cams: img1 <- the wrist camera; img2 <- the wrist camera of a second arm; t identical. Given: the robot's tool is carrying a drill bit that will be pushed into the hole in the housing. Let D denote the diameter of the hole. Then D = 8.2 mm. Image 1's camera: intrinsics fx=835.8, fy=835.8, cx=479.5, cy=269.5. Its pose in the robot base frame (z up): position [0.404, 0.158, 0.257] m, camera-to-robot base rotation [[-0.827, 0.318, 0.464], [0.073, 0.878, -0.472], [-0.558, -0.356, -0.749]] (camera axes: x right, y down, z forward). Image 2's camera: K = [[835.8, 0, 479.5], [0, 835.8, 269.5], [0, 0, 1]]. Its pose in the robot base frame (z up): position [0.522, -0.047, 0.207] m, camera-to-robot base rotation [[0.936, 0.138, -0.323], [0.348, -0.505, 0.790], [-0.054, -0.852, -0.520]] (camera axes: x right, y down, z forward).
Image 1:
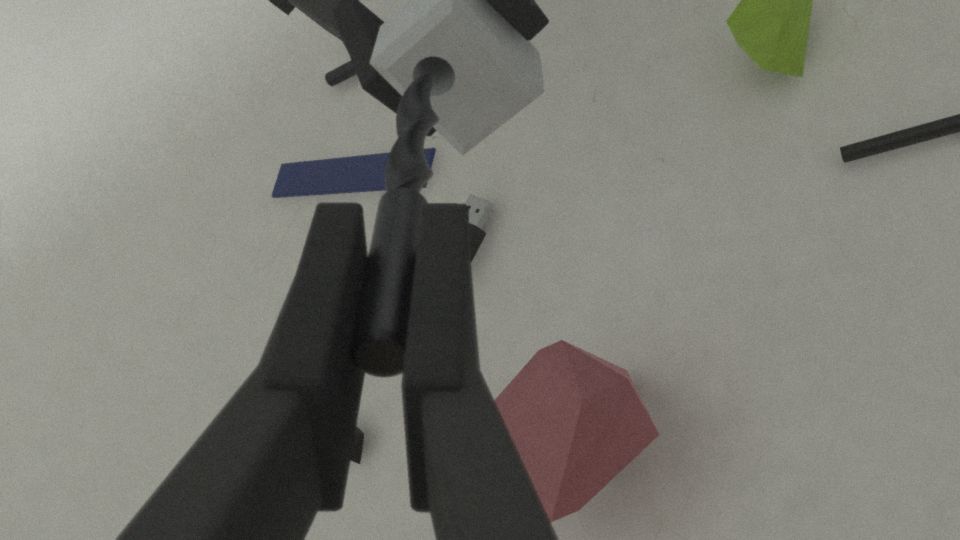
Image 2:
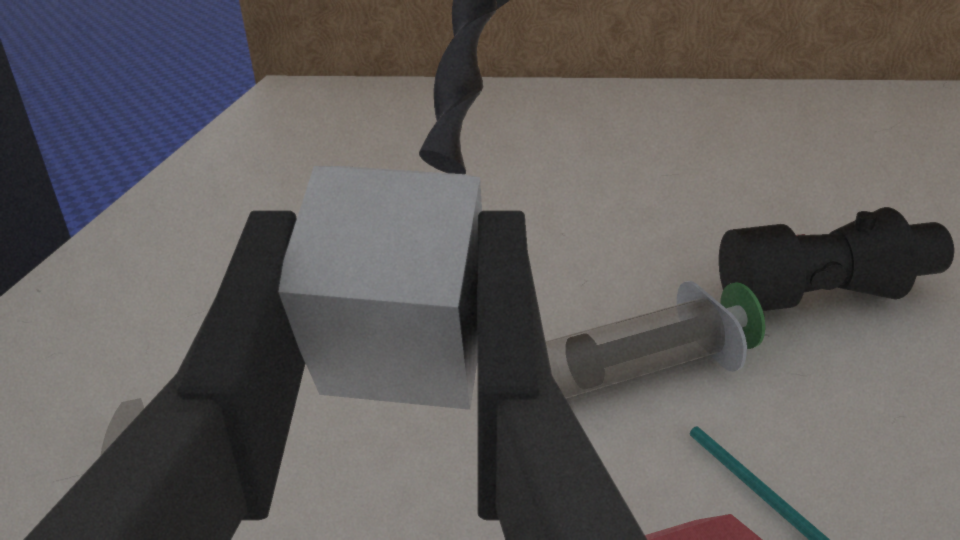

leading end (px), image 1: (421, 91)
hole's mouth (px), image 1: (433, 76)
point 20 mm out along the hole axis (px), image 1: (427, 123)
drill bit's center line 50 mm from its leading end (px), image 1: (398, 243)
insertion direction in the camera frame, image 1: [0.01, -0.60, 0.80]
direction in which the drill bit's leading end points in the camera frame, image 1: [0.01, -0.60, 0.80]
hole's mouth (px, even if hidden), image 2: (425, 205)
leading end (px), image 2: (442, 163)
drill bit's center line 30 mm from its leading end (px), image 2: (470, 27)
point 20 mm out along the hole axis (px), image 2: (447, 105)
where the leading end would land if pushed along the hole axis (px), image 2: (435, 200)
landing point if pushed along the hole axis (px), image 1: (424, 76)
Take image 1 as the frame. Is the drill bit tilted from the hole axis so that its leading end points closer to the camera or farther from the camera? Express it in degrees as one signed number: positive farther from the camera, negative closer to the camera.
0
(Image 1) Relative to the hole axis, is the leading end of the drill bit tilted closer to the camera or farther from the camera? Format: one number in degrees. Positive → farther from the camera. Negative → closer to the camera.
0
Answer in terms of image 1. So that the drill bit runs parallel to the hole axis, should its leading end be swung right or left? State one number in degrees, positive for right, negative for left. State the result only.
0
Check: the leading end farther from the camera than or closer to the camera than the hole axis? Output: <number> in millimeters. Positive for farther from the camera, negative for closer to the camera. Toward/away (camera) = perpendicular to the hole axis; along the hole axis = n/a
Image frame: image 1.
0
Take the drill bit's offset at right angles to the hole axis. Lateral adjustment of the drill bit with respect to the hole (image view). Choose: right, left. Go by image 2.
Left
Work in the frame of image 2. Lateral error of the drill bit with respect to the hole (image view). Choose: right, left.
Right
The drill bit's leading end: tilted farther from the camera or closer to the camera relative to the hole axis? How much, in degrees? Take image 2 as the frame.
0°
